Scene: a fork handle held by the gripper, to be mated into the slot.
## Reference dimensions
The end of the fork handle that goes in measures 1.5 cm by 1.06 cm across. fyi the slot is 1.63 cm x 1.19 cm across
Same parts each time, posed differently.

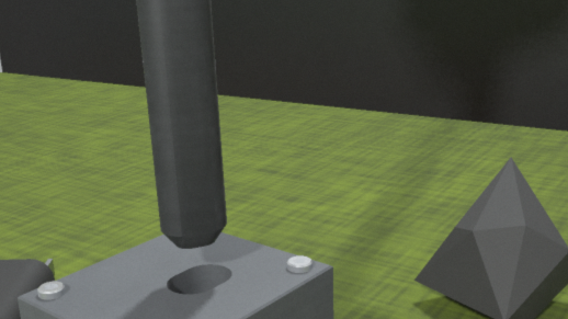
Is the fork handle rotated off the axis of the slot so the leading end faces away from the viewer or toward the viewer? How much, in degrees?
1° toward

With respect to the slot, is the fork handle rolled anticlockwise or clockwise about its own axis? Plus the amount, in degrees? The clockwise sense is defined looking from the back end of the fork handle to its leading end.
30° clockwise

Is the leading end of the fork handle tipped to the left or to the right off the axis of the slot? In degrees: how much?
0°

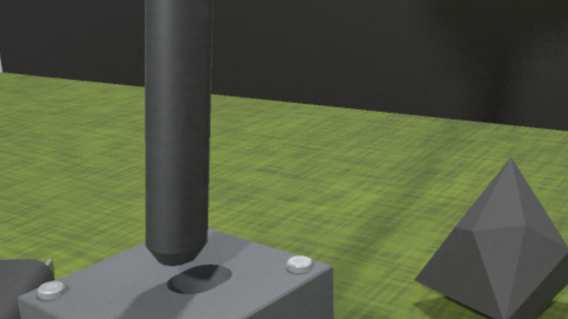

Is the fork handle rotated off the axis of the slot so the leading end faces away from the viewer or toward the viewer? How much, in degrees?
3° toward

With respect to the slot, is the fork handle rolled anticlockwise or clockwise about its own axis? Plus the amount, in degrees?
0°

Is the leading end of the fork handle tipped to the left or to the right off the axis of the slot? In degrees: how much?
5° left

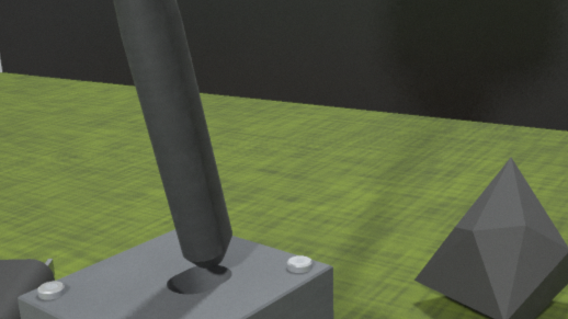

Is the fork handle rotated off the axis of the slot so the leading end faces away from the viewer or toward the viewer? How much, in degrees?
9° away

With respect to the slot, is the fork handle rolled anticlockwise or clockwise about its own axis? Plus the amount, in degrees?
26° anticlockwise

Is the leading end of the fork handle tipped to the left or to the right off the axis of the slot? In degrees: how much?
9° right
